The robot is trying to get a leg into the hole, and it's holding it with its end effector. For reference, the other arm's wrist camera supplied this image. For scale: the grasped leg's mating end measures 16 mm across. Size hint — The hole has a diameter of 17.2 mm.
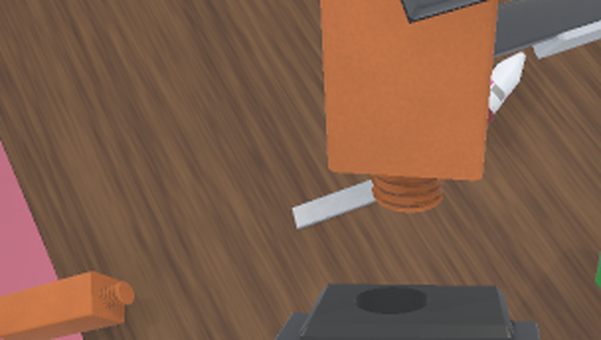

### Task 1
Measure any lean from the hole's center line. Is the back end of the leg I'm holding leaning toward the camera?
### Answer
Yes.
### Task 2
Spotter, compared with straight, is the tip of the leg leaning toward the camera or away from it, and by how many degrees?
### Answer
Away from the camera, 19.0°
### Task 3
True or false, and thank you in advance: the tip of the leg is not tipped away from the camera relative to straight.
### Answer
False
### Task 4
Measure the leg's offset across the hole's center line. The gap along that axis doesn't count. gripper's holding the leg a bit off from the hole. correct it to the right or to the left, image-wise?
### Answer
to the left
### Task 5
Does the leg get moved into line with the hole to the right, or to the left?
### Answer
left
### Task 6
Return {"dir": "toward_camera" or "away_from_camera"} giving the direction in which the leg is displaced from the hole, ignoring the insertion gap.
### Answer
{"dir": "away_from_camera"}
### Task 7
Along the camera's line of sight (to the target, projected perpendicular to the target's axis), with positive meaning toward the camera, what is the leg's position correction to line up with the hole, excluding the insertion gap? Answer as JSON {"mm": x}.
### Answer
{"mm": 2.0}
